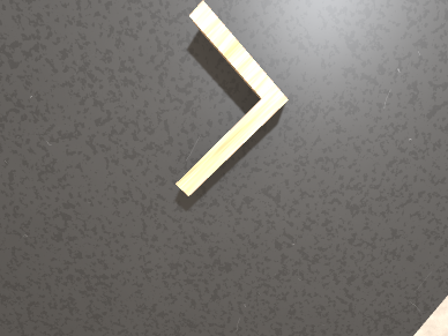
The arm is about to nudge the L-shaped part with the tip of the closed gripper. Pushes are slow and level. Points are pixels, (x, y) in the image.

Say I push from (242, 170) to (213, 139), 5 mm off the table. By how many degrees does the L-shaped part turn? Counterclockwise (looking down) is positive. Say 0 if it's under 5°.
-21
